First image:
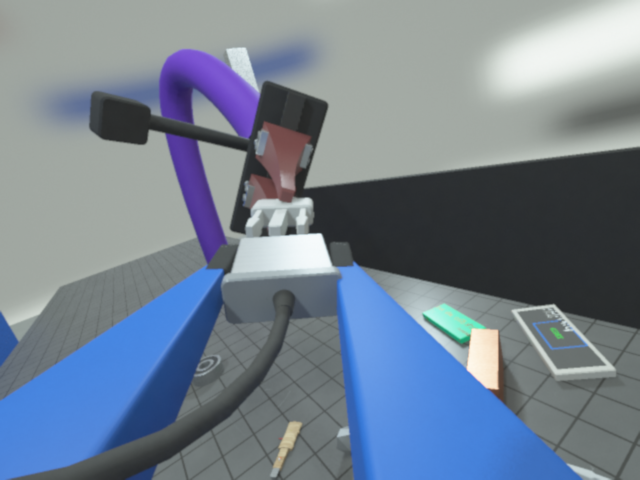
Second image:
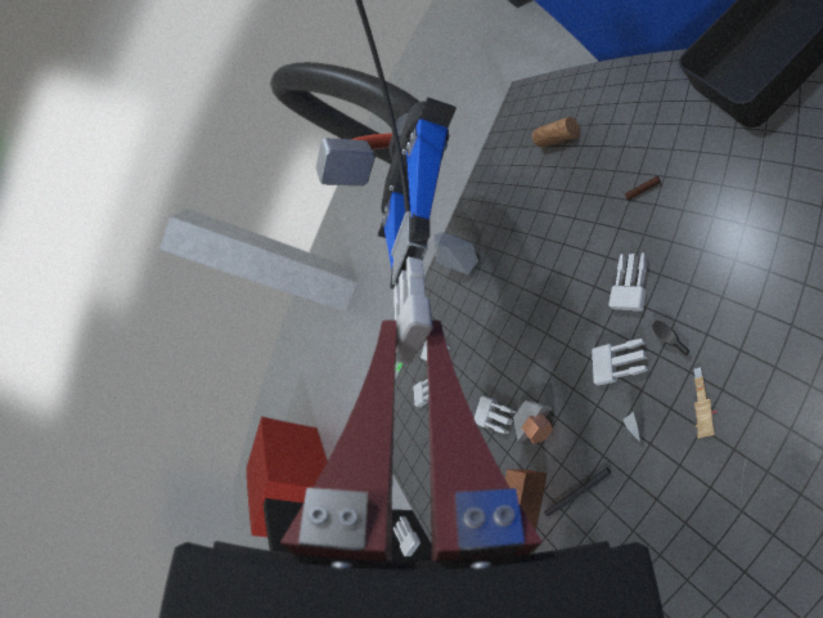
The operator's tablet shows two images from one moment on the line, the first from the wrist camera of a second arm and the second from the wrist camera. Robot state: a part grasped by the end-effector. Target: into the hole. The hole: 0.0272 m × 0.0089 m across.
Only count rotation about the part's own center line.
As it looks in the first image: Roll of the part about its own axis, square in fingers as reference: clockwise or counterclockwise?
Counterclockwise
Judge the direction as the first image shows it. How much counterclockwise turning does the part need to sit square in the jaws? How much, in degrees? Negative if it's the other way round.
-19
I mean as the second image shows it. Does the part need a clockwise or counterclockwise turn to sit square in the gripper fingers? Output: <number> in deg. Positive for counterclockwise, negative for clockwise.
19
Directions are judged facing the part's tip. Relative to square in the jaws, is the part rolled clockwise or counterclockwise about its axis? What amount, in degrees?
Counterclockwise, 19 degrees
